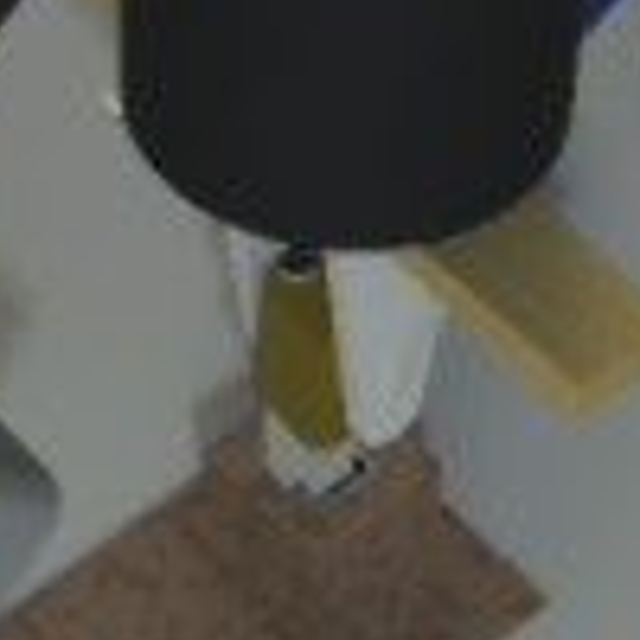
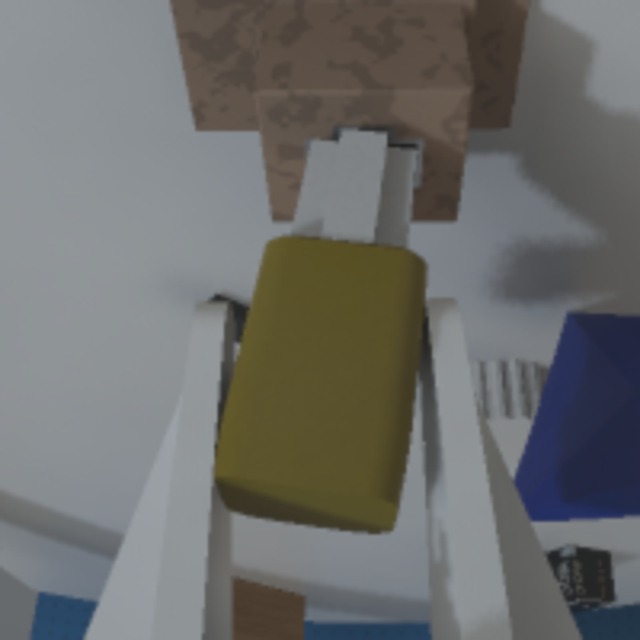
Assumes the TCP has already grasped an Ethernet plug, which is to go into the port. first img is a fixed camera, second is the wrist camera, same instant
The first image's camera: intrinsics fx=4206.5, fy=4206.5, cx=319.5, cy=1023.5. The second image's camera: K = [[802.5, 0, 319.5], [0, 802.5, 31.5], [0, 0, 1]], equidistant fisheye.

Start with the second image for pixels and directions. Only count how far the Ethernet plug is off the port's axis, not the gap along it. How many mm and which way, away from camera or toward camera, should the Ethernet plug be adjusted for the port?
3.0 mm away from the camera.
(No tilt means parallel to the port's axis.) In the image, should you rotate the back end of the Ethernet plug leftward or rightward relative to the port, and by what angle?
Rightward, 7°
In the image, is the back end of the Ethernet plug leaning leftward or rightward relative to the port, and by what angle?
Leftward, 7°
